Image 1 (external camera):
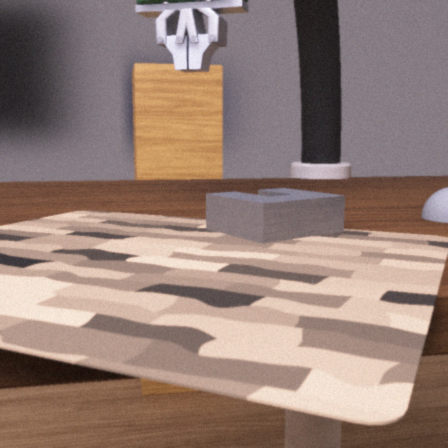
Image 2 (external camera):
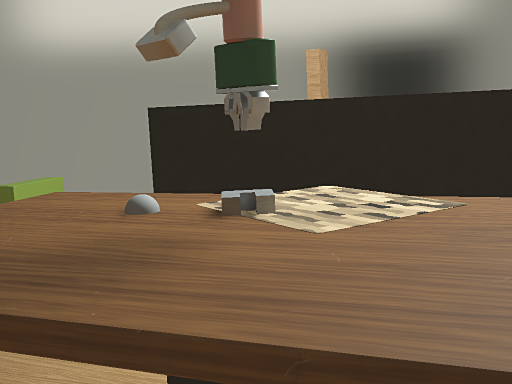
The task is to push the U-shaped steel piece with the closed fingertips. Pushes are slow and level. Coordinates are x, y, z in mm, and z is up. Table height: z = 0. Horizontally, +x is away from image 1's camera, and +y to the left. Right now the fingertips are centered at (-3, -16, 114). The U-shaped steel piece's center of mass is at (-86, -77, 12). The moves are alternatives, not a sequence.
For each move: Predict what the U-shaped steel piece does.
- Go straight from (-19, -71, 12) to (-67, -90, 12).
It slides, and turns clockwise by about 35° (seen from above).
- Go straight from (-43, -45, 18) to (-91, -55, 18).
It slides, and turns counterclockwise by about 25° (seen from above).
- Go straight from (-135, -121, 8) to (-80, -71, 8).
It slides along with almost no turn.
